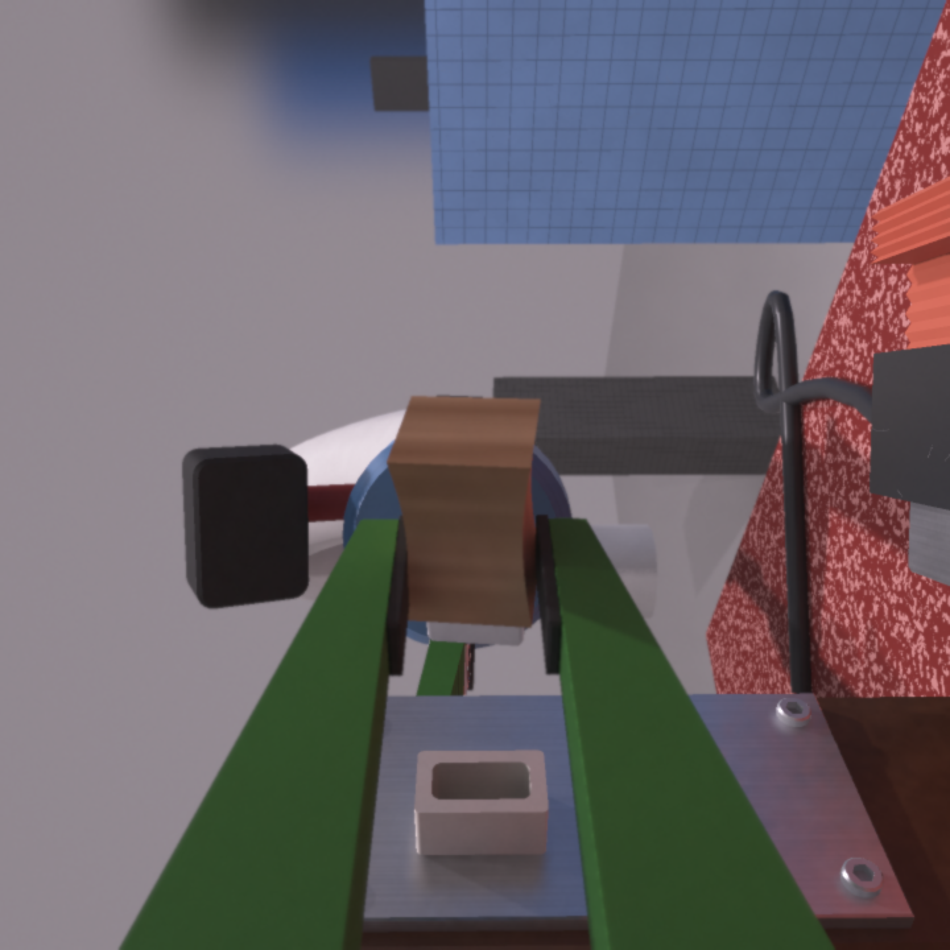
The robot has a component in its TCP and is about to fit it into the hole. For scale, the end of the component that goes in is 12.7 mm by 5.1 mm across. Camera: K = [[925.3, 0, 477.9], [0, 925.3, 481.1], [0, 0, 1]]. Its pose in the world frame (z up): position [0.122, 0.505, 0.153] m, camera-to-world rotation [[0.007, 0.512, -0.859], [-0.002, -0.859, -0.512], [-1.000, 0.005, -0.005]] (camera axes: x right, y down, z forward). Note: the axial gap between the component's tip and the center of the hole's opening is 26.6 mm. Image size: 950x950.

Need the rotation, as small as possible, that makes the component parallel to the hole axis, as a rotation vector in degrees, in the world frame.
[-2, 0, 3]
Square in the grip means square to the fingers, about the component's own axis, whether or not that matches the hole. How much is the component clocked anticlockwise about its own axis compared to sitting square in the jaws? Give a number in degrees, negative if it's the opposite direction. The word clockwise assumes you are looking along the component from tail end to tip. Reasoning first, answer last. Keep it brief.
Across its tip, its midline runs from x=432, y=627 to x=522, y=633
Square in the fingers, that would run from x=432, y=632 to x=522, y=629
So it's rolled about 8° clockwise
Final answer: -8
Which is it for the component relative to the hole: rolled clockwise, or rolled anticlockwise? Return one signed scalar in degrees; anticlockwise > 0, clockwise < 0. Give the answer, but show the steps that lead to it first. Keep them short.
Across its tip, its midline runs from x=432, y=627 to x=522, y=633
Matched to the hole, that would run from x=432, y=632 to x=522, y=629
So it's rolled about 8° clockwise
Final answer: -8
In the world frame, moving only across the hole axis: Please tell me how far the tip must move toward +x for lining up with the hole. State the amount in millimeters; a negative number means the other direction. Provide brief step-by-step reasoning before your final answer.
Move to the right ≈ 0.5 mm, along [0.01, 0.00, -1.00]
Move away from the viewer ≈ -2.1 mm, along [-1.00, 0.00, -0.01]
x: 0.5 × 0.01 + -2.1 × -1.0 = 2.1 mm
Final answer: 2.1
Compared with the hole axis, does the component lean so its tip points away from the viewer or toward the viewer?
Away
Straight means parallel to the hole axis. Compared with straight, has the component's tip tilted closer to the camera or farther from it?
Farther from the camera.
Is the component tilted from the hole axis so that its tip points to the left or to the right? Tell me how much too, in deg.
Right, 2 degrees
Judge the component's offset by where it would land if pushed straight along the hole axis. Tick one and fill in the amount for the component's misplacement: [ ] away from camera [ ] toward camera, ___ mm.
Away from camera, 2.1 mm
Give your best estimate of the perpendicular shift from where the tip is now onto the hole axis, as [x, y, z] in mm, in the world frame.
[2.1, 0.0, -0.5]
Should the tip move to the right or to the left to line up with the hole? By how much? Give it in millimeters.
Right, 0.5 mm
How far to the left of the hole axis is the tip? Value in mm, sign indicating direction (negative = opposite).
0.5
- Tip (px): x=477, y=630
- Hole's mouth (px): x=481, y=780
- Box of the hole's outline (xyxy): [430, 761, 531, 799]
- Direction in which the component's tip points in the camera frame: [0.04, 0.83, 0.56]
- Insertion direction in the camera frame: [0.00, 0.86, 0.51]
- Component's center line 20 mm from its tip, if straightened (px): x=477, y=504
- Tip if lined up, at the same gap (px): x=481, y=640
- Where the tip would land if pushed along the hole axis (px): x=477, y=769
